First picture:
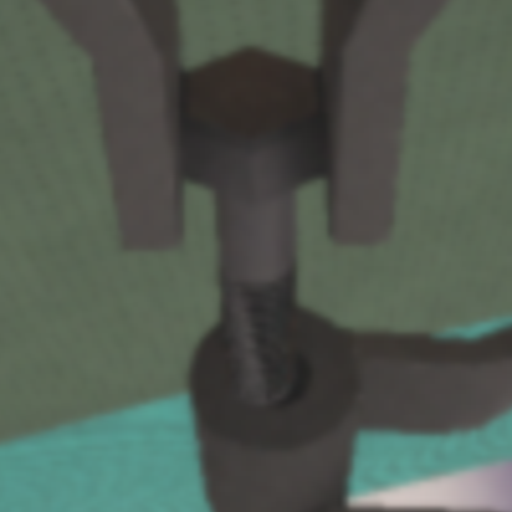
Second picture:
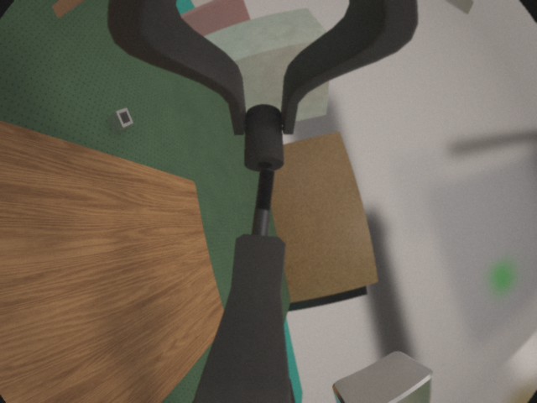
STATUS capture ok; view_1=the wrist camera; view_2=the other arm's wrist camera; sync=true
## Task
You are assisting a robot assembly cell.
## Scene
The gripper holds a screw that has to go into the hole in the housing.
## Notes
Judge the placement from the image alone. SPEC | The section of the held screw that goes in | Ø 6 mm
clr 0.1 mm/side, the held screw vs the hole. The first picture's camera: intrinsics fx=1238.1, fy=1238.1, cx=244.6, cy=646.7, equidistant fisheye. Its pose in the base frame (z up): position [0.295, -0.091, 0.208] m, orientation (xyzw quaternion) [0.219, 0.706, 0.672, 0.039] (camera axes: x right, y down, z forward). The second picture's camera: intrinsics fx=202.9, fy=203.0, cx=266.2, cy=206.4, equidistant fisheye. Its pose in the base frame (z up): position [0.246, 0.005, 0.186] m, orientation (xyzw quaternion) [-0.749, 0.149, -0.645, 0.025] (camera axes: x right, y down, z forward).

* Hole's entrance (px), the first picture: (275, 374)
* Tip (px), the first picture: (260, 376)
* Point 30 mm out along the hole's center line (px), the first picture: (273, 160)
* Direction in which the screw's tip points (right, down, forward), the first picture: [0.03, 0.40, 0.92]
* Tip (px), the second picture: (267, 171)
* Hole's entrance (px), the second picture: (264, 165)
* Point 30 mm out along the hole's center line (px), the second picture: (265, 245)
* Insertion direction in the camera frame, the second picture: [-0.01, -0.98, 0.20]
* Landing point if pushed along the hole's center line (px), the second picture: (267, 166)
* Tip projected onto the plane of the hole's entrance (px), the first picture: (260, 388)
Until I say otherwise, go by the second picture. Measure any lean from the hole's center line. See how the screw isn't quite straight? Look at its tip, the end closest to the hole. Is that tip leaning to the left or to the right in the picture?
Right
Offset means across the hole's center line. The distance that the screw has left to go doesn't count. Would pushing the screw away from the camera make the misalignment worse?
Yes
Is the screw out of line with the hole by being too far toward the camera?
No
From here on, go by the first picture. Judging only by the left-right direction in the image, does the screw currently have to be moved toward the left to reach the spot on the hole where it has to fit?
No
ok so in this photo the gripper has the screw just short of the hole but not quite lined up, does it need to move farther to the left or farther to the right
farther to the right
